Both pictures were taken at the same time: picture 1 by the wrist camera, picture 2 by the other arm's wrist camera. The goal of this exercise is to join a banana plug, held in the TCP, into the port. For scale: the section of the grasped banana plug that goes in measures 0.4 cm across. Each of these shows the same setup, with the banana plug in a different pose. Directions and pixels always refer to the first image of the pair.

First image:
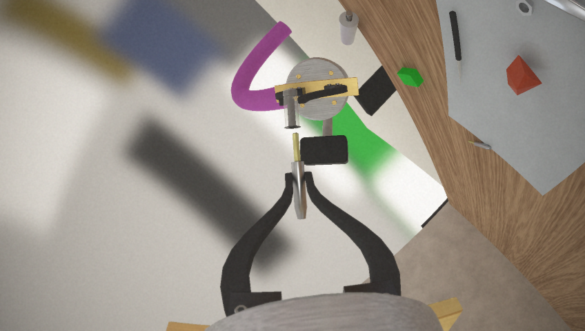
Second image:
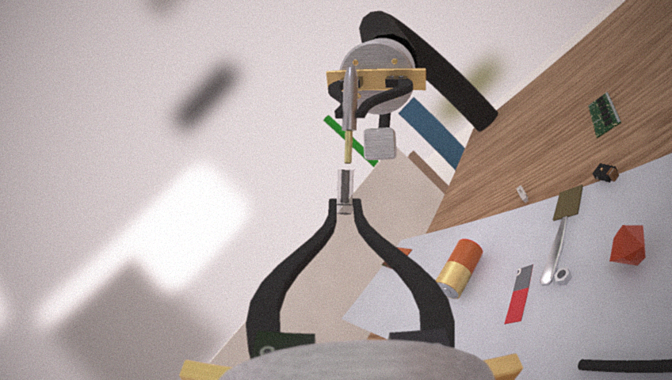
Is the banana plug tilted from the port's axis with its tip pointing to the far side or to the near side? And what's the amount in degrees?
0 degrees

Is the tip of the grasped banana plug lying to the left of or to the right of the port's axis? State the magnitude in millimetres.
right, 1.6 mm

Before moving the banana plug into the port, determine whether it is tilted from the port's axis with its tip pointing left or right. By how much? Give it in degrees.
left, 1 degree

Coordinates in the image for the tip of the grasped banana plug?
[295, 132]

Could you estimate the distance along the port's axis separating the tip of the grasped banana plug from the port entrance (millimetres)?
3.2 mm

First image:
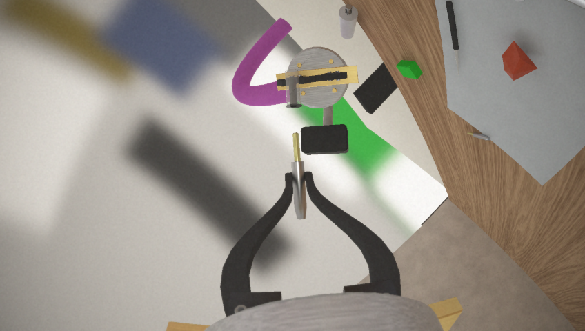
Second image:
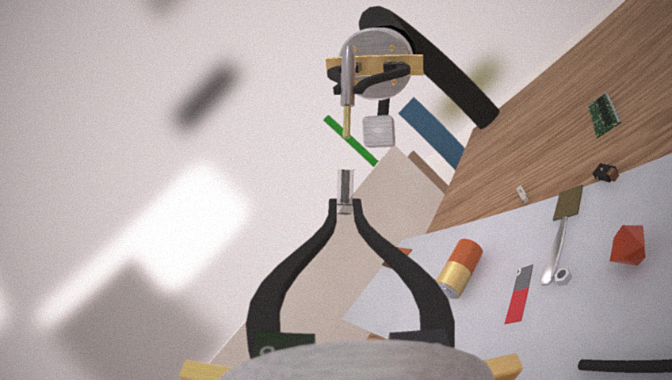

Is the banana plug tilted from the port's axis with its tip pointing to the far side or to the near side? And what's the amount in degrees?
0 degrees

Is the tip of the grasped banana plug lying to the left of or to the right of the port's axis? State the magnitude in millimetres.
left, 0.1 mm

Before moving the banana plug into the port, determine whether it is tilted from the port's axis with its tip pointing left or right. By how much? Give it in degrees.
0 degrees

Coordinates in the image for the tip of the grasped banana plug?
[295, 132]

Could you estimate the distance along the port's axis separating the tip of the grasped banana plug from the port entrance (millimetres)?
17.2 mm

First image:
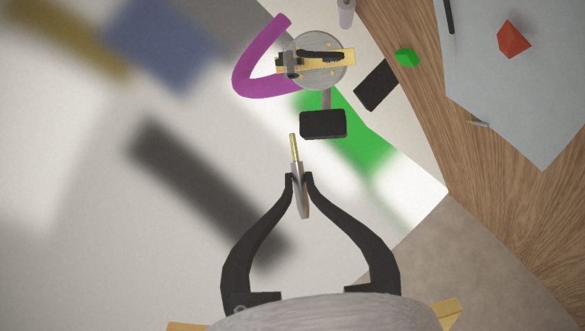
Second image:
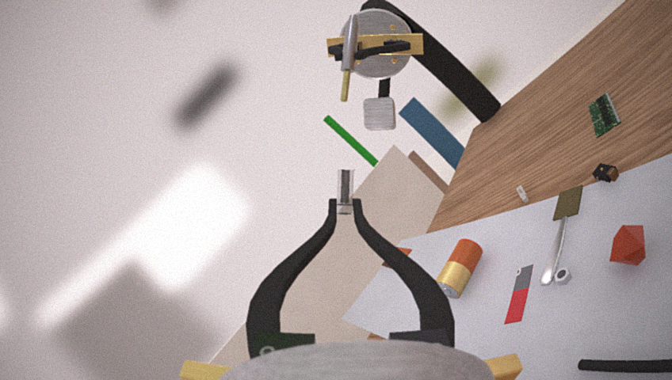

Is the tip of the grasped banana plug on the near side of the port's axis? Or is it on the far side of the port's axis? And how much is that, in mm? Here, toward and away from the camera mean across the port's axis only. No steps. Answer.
far side, 1.7 mm

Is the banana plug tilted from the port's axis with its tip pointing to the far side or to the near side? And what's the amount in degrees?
0 degrees

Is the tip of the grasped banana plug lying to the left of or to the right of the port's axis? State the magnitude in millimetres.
left, 1.9 mm

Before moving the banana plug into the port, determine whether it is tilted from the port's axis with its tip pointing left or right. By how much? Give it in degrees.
left, 5 degrees

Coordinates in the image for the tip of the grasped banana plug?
[291, 133]

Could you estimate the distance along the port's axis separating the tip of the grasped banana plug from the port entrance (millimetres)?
37.2 mm

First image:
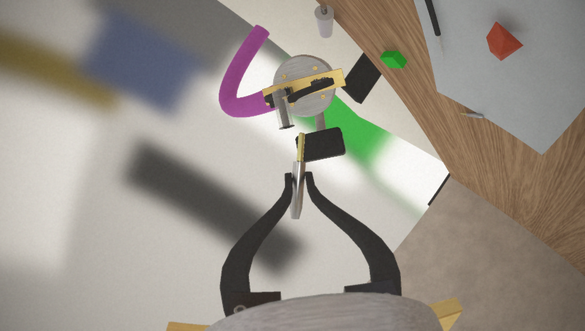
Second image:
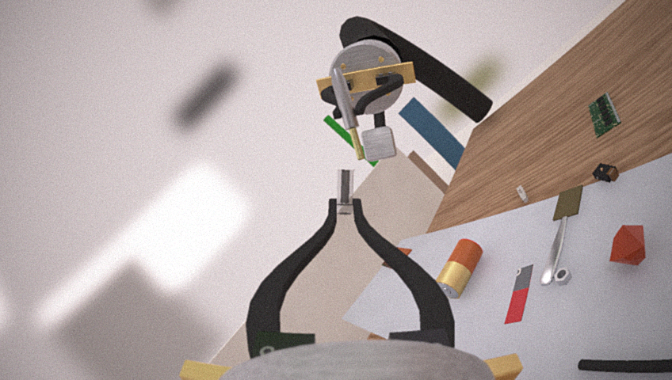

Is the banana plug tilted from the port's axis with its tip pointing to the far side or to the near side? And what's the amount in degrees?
0 degrees

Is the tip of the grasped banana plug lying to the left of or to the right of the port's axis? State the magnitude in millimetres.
right, 8.3 mm

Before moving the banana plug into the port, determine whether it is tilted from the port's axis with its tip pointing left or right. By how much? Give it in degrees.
right, 17 degrees

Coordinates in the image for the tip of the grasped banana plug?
[301, 132]

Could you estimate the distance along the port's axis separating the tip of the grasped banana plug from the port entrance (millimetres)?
5.6 mm
